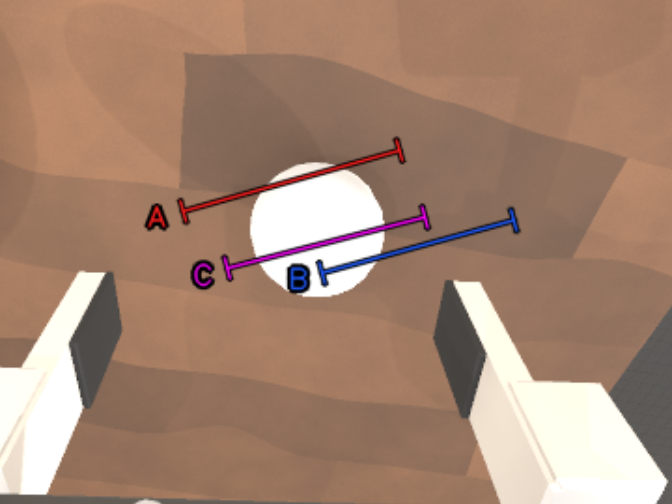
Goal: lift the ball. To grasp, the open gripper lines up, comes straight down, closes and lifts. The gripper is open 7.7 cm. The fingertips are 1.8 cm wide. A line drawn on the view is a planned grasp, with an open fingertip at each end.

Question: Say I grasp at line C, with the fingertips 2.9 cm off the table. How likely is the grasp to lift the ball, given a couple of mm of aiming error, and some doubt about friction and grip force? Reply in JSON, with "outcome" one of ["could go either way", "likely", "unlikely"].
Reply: {"outcome": "likely"}
